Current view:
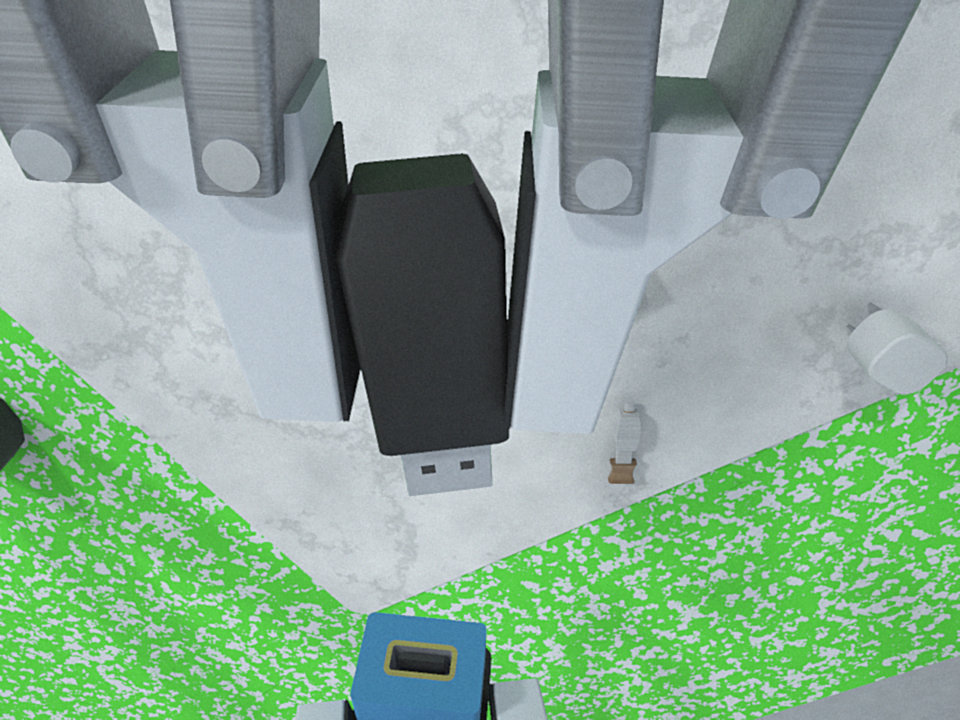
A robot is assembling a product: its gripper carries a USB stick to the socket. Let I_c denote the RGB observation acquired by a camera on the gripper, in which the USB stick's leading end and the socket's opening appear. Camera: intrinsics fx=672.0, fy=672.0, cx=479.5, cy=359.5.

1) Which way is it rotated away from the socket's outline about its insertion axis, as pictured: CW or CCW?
CCW
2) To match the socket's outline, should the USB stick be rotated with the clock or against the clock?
with
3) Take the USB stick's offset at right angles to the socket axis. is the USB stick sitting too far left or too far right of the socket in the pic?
too far right
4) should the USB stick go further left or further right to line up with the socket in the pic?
further left
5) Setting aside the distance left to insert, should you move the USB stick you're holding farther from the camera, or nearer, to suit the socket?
Farther
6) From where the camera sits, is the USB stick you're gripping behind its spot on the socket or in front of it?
In front
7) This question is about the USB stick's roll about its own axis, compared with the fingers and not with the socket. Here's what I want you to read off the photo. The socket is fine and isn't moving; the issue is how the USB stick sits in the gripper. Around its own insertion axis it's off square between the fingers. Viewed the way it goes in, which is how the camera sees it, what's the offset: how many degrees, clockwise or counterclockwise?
7.8 degrees counterclockwise
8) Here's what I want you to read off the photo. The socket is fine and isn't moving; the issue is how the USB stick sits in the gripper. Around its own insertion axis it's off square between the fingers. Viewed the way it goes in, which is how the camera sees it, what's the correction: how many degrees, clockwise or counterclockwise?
7.8 degrees clockwise
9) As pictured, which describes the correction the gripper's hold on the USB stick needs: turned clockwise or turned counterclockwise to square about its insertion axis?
It needs to be turned clockwise.
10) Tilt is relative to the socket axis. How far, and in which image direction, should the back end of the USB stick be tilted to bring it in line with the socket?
3.3° to the right
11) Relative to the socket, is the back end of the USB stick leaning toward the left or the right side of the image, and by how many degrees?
Toward the left side, 3.3 degrees
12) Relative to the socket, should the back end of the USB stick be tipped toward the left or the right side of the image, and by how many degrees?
Toward the right side, 3.3 degrees
